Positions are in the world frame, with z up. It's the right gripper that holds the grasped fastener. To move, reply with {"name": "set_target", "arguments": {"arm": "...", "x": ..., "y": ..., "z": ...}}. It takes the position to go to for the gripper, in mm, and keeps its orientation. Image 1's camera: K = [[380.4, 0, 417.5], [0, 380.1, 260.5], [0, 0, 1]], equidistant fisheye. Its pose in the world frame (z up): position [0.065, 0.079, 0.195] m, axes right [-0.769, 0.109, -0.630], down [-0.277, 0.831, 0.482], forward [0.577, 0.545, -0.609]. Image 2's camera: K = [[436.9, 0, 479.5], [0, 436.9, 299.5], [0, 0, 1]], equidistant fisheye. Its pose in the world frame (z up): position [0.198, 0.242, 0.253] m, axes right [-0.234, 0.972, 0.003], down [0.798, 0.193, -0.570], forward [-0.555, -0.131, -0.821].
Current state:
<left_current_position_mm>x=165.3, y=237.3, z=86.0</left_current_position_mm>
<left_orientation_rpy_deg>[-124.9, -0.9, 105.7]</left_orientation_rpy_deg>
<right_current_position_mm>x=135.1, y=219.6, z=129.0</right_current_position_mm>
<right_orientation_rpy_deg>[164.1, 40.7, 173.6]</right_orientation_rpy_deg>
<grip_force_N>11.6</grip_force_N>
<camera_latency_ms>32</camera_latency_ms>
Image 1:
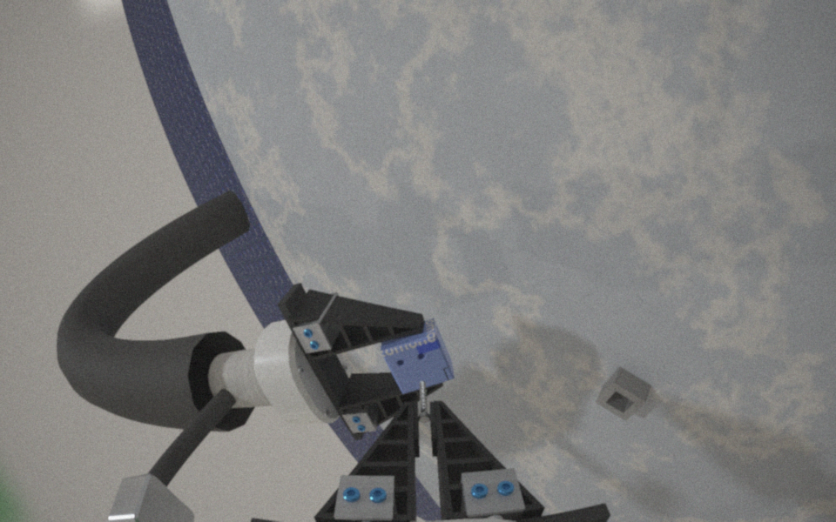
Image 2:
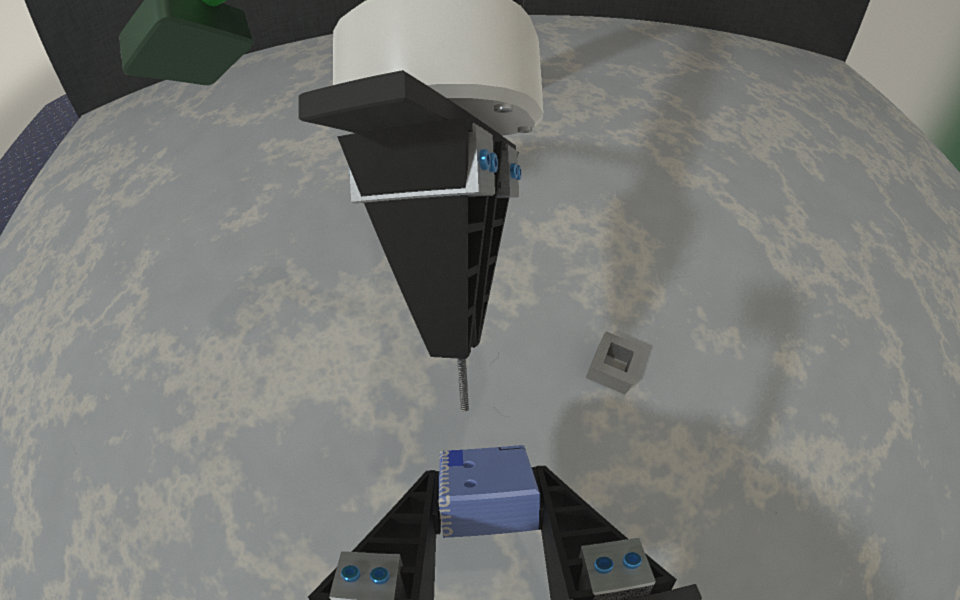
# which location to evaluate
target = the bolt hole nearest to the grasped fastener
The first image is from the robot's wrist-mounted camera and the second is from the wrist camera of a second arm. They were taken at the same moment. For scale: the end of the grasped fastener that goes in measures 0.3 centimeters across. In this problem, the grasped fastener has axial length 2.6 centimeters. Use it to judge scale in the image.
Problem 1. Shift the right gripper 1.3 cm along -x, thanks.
{"name": "set_target", "arguments": {"arm": "right", "x": 122.1, "y": 219.6, "z": 129.0}}

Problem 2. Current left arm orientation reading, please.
[-124.9, -0.9, 105.7]
